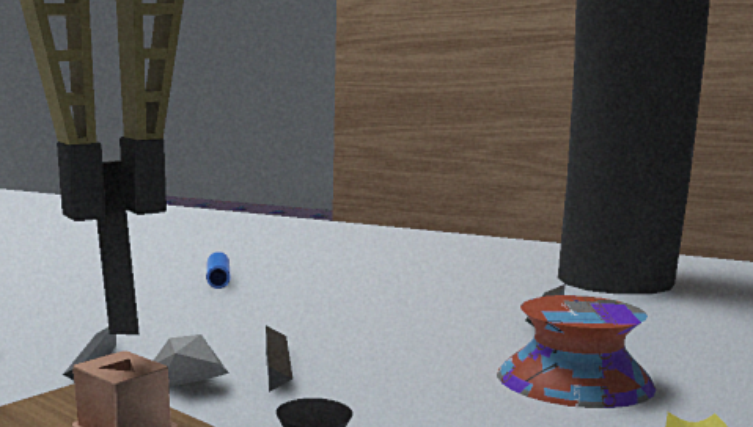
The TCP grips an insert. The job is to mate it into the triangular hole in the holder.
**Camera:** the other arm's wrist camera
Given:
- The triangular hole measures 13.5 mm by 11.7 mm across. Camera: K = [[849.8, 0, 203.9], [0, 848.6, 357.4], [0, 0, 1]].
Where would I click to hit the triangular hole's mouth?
[120, 366]
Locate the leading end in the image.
[128, 332]
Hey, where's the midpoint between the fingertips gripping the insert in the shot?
[114, 213]
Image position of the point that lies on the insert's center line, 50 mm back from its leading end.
[111, 175]
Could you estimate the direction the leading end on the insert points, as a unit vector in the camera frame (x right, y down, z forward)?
[0.08, 0.96, 0.28]
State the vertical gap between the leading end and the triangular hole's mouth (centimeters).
1.07 cm
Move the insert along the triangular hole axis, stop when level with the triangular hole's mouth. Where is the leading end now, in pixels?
[130, 363]
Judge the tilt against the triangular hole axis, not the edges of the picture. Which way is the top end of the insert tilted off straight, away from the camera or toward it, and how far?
Away from the camera, 3.6 degrees
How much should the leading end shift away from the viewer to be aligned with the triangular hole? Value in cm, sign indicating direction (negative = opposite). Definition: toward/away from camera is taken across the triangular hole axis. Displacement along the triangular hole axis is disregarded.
-0.21
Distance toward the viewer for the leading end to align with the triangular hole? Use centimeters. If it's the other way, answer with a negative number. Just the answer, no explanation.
0.21
